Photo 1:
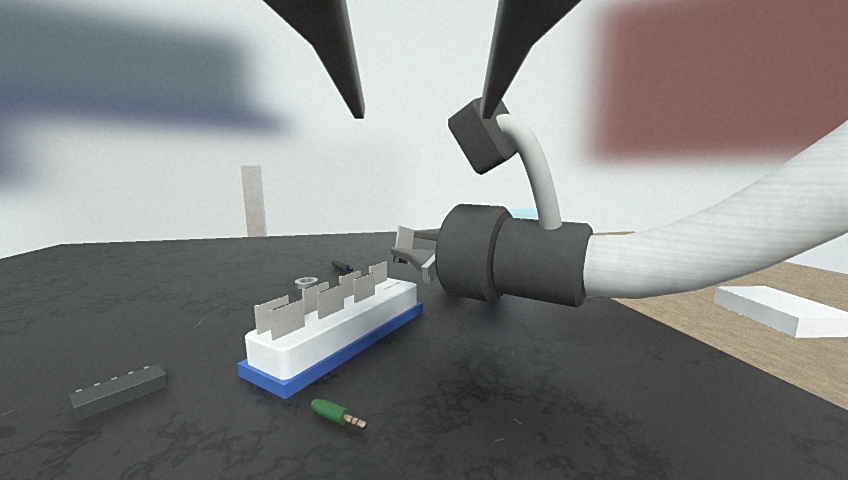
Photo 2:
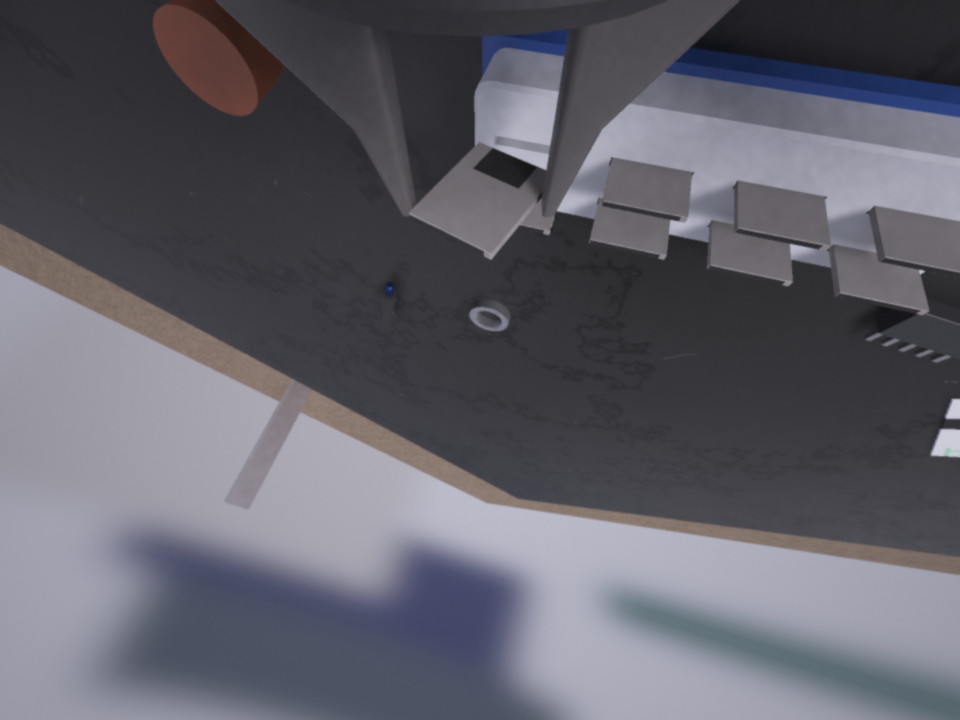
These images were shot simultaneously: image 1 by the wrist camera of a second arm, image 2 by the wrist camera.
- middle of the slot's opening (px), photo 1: (391, 285)
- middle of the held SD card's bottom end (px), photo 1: (401, 263)
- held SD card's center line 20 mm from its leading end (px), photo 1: (404, 240)
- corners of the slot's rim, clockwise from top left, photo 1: (382, 289), (398, 282), (400, 282), (384, 290)
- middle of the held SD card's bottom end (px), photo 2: (517, 160)
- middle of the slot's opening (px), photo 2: (532, 146)
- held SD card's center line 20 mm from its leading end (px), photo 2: (476, 205)
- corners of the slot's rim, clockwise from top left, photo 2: (494, 135), (571, 149), (569, 158), (494, 144)
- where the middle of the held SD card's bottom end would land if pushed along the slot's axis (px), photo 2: (536, 110)
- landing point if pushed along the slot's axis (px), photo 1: (401, 288)
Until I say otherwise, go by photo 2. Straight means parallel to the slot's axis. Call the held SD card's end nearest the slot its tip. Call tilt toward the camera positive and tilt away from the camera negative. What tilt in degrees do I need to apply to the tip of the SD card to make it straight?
-5°
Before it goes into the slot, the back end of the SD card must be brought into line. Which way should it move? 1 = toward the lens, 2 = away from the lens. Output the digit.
1
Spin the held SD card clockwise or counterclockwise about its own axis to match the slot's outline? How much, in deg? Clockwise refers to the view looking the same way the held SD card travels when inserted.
0 deg
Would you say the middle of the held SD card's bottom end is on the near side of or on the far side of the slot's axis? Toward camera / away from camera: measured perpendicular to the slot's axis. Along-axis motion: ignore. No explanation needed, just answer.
near side
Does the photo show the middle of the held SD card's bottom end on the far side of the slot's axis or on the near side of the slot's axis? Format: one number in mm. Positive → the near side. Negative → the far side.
+11
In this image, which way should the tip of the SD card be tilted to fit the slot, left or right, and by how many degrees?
Left, 16 degrees
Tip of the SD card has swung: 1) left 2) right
2
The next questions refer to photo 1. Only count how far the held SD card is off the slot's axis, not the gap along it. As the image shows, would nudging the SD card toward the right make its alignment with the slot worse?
Yes
